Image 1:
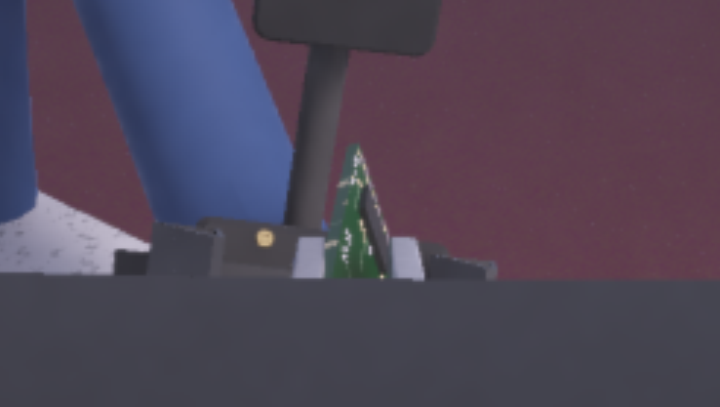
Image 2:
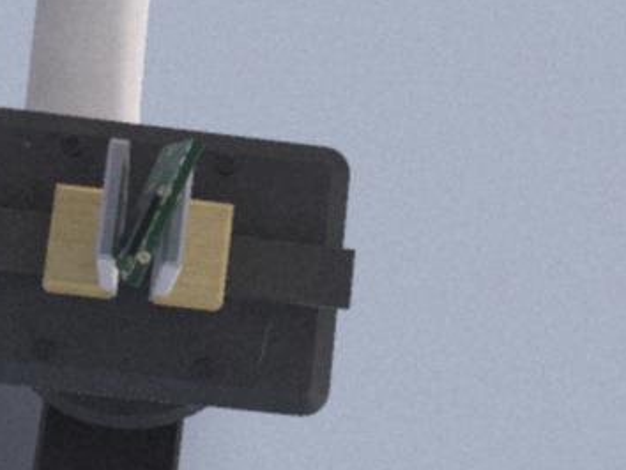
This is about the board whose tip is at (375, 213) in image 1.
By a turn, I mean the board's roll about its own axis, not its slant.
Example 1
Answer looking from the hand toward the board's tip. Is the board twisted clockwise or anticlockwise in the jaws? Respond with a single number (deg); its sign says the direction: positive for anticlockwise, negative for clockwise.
18.2
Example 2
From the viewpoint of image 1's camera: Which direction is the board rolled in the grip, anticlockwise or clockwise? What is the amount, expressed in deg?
Anticlockwise, 18.2°
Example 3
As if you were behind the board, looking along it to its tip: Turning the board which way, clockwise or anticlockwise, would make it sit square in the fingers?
Clockwise
